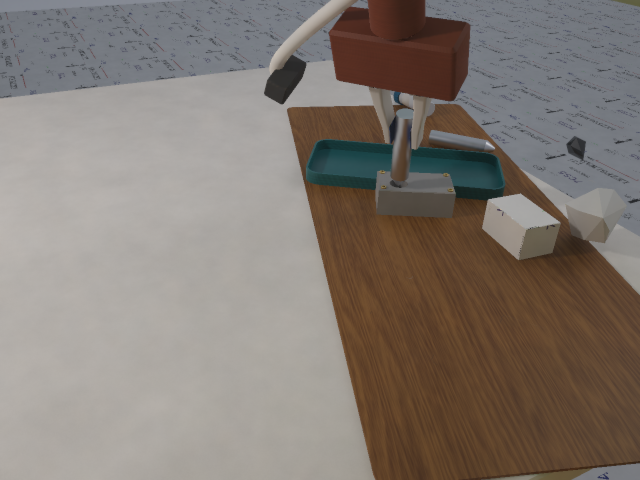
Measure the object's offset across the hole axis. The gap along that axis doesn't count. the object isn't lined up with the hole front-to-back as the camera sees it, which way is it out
forward, toward the camera

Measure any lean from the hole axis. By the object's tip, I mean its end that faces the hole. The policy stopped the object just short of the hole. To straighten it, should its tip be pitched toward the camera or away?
Its tip should be pitched toward the camera.

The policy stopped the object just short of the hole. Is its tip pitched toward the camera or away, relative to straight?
Its tip is pitched away from the camera.
